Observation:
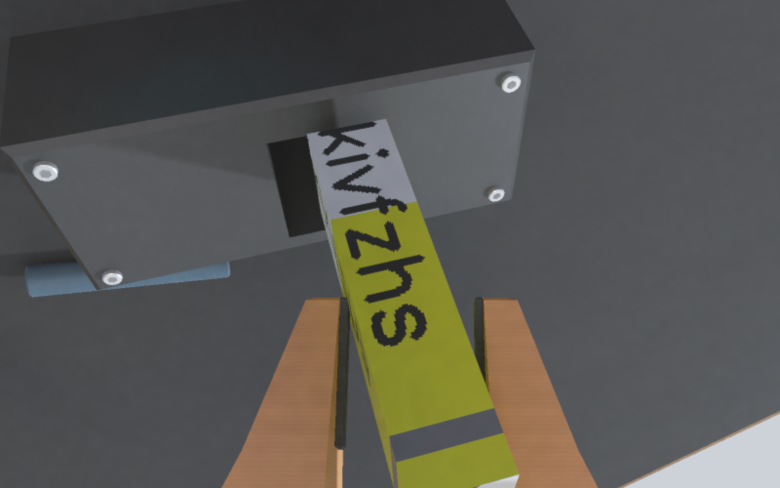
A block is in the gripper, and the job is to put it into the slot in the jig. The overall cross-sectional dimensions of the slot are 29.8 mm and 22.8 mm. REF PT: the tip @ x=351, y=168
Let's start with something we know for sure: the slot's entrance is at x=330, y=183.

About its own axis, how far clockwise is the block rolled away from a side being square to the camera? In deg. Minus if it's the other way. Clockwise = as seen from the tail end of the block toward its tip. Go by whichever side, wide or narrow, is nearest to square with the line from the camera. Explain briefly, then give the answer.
Across its tip, its midline runs from x=314, y=175 to x=388, y=160
Square to the camera, that would run from x=315, y=179 to x=387, y=157
So it's rolled about 8° clockwise
=> 8
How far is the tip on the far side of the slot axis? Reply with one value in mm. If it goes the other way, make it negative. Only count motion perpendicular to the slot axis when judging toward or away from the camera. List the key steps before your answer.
Tip at x=351, y=168, slot at x=330, y=183
Gap along the axis ≈ 6.8 mm
Pushed straight in, it lands at x=344, y=145
Its miss has a component of 33.1 px towards the camera
Scale that way ≈ 3.37 px/mm
Offset = 33.1 / 3.37 = 9.8 mm
=> -9.8
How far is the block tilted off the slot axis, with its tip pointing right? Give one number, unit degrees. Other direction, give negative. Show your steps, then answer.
Tip at x=351, y=168
50 mm back along its center line: x=419, y=383
If it were straight, that would be at x=419, y=383
The difference has a component of 0.6 px left
At about 6.2 px/mm, that's 0.6 / 6.2 = 0.1 mm
Its tail end leans asin(0.1 / 50) = 0° that way
=> 0
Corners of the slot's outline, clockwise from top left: x=265, y=143, x=377, y=122, x=383, y=217, x=289, y=237
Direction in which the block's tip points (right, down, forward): [-0.27, -0.78, 0.56]
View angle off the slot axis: 46°
